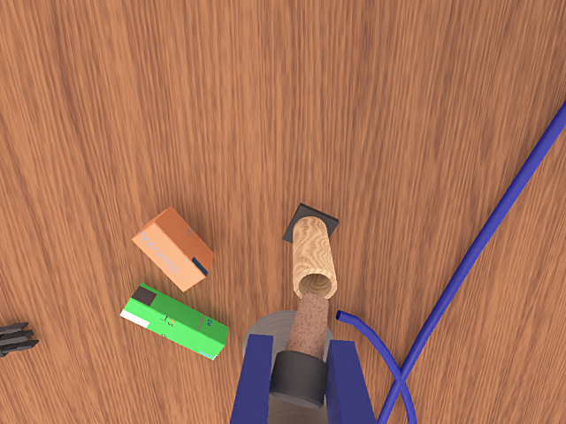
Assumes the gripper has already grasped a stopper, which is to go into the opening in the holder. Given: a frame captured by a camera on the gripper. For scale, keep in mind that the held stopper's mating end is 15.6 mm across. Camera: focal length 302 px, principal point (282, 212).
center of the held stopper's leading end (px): (315, 299)
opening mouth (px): (315, 286)
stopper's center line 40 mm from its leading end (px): (294, 397)
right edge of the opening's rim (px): (331, 285)
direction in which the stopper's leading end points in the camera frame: [0.25, -0.76, 0.60]
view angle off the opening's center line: 41°
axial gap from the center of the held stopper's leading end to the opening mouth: 7 mm
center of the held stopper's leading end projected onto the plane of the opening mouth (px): (314, 289)
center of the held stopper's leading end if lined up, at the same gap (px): (316, 296)
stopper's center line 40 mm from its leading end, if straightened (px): (322, 383)

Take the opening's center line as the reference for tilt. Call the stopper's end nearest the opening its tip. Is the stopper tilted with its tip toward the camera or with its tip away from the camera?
It's tilted 23° with its tip toward the camera.

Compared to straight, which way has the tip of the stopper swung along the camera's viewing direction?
Toward the camera

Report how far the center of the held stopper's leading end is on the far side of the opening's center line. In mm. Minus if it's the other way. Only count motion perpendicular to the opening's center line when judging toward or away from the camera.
2

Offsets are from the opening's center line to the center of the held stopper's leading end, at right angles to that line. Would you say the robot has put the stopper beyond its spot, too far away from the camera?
Yes
